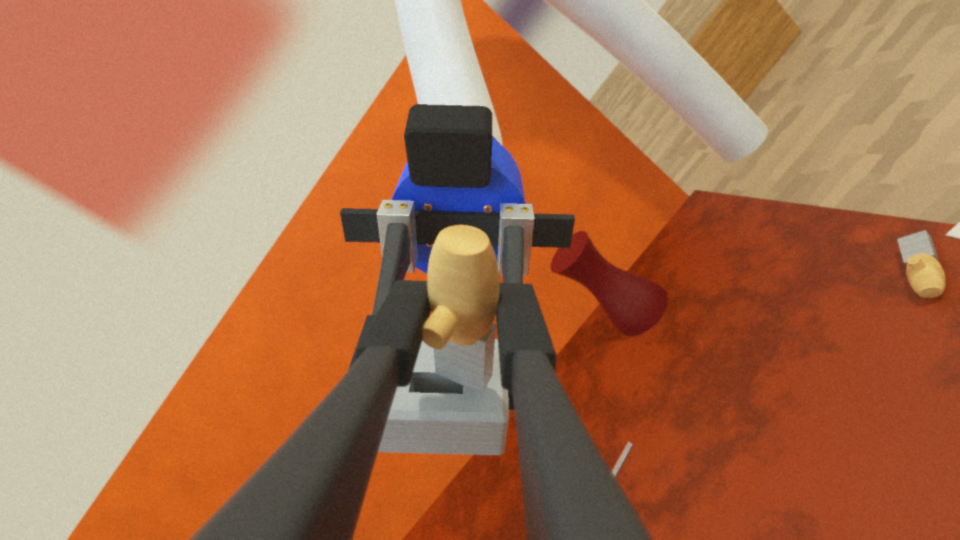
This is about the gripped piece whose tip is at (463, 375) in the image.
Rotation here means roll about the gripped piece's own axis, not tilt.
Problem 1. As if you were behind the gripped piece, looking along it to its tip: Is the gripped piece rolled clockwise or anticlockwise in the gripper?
Clockwise

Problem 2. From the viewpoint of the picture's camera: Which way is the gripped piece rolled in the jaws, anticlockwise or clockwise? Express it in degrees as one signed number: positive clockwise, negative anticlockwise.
24.4
